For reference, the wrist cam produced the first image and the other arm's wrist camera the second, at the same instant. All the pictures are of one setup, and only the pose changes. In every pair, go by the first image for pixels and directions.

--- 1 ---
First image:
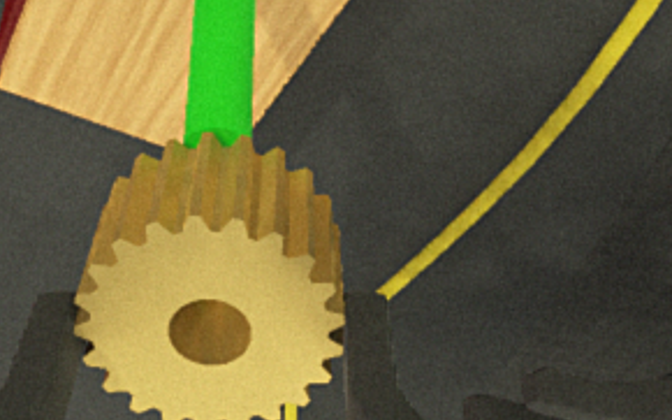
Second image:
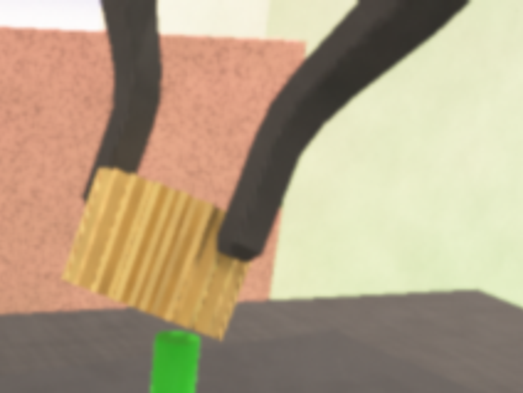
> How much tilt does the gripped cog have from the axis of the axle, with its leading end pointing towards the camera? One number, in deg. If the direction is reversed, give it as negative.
-22
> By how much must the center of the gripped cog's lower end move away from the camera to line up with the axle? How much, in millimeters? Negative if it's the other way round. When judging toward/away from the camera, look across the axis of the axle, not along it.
-10
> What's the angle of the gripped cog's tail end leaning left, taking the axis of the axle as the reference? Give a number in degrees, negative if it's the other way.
+2
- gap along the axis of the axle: 7 mm

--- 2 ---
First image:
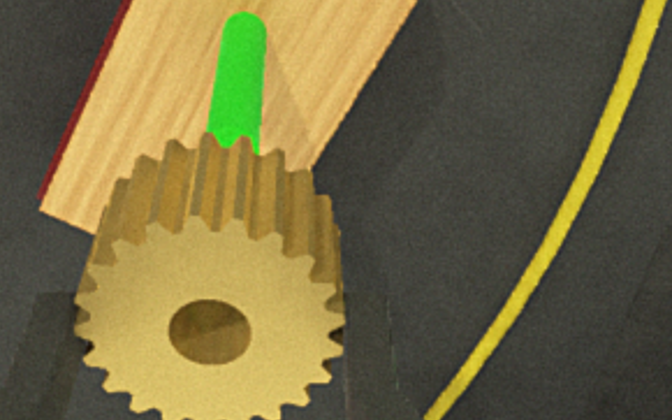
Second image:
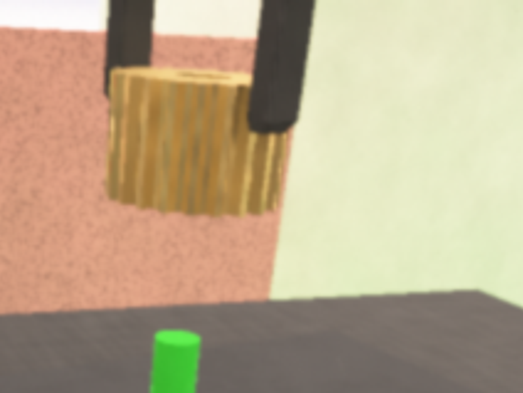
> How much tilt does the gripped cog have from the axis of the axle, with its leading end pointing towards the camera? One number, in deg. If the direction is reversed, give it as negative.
0
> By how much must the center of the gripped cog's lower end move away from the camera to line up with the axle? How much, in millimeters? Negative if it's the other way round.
0
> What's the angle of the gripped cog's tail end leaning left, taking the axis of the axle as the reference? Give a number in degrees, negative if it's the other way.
0
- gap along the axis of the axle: 25 mm

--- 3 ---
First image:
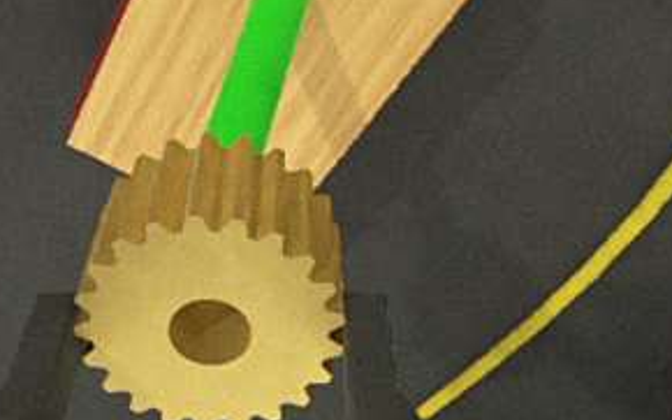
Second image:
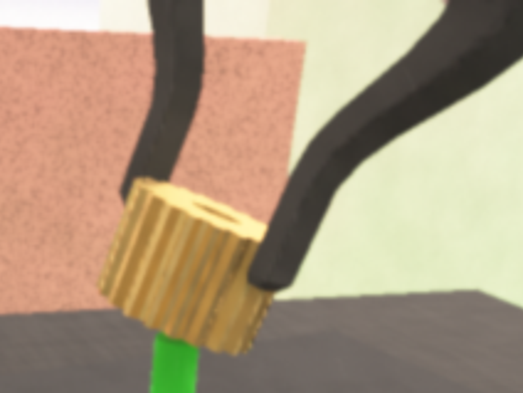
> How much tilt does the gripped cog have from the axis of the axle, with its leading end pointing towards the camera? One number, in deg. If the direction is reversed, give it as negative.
-17
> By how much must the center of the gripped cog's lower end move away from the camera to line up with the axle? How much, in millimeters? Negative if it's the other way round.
-2
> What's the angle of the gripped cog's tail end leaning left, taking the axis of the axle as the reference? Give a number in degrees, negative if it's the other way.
-5
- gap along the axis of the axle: 5 mm

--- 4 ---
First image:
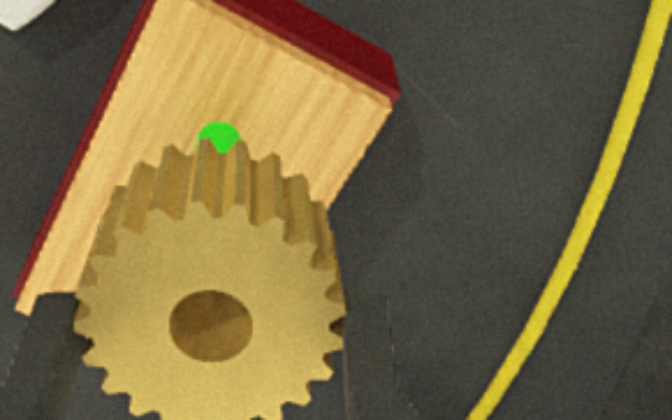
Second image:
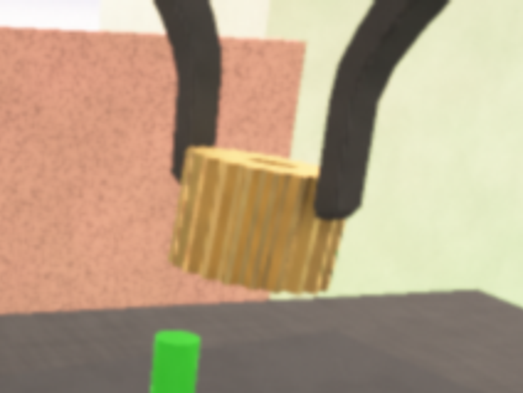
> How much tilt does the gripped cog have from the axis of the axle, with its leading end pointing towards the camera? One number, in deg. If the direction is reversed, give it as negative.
-6
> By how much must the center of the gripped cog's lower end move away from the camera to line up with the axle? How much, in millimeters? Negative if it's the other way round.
+13
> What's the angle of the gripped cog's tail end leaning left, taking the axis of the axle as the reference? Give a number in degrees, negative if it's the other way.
-1
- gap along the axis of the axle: 11 mm

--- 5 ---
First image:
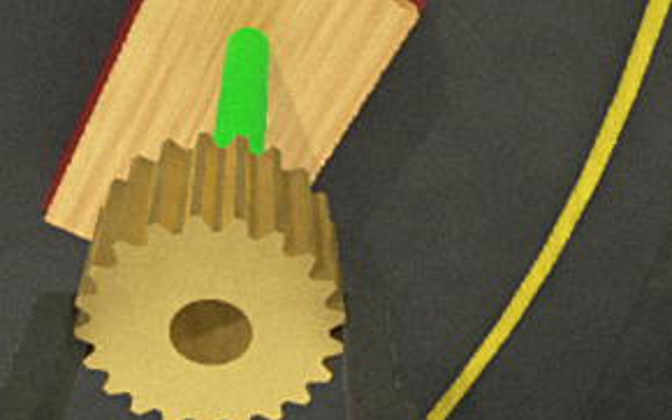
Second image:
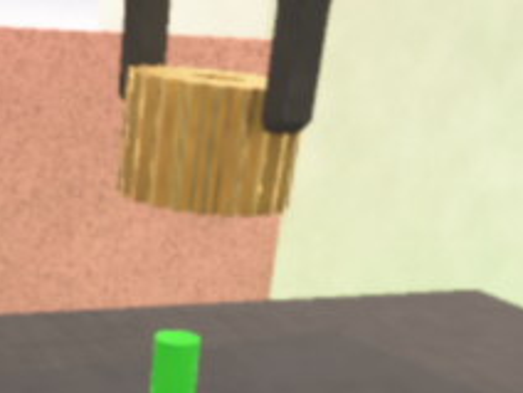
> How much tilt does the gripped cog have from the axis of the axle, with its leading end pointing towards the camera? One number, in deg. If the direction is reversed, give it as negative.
-1
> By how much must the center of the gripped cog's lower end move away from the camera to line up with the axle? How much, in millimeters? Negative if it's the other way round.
+4
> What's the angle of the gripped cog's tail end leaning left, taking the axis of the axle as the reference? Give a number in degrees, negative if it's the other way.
-2
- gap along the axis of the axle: 25 mm
